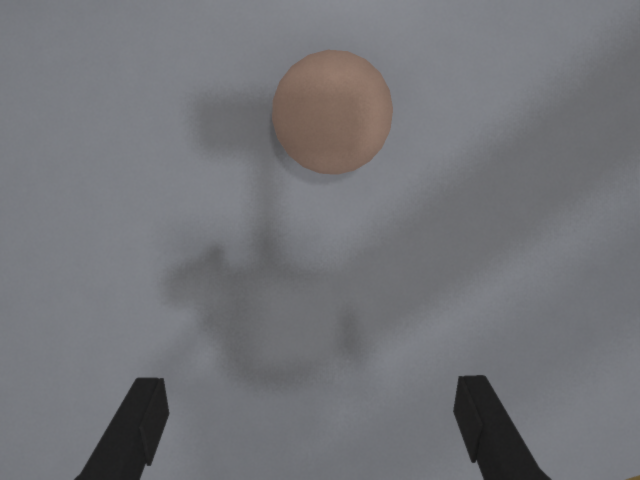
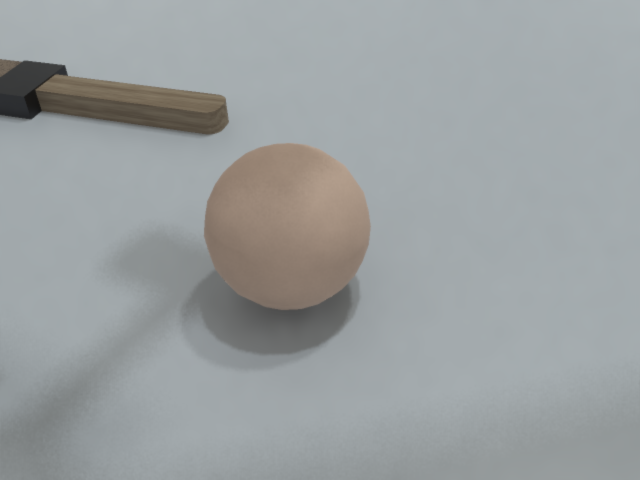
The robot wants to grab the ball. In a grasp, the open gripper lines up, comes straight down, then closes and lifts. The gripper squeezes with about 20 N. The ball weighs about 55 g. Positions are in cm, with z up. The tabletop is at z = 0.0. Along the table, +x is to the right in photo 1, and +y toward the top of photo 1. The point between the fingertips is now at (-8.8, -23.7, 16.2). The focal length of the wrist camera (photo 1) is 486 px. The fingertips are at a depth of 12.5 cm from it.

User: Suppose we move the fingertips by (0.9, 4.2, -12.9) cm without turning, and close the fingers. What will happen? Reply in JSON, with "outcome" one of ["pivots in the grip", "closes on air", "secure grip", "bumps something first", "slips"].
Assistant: {"outcome": "secure grip"}

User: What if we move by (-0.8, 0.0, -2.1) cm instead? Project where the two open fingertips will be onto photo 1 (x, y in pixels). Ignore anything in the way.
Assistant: (157, 346) and (408, 344)
